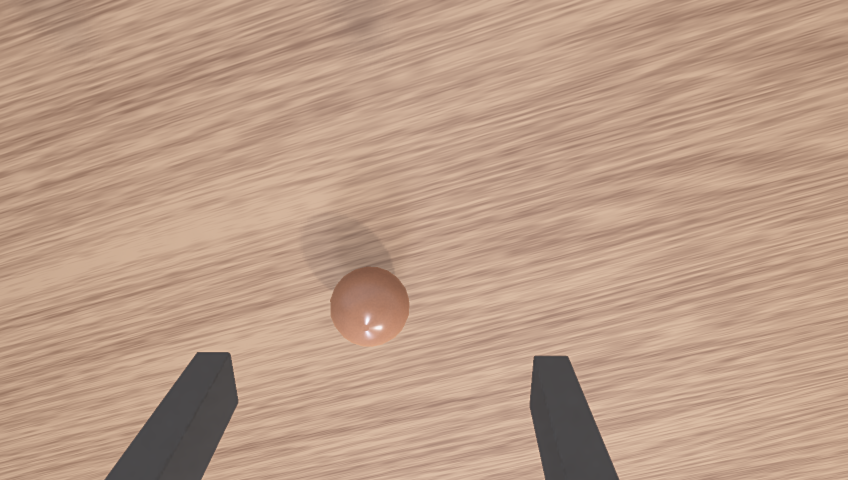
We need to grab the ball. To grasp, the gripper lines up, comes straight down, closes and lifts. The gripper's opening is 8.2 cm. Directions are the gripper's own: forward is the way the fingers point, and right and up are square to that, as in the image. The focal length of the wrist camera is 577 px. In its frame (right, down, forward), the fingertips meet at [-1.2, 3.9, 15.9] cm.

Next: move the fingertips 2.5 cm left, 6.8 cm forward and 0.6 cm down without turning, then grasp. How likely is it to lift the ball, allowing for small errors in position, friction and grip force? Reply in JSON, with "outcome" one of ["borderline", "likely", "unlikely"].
{"outcome": "borderline"}

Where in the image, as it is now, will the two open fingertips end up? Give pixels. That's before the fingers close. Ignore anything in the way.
[230, 282] and [440, 283]

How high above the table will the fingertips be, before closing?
2.0 cm
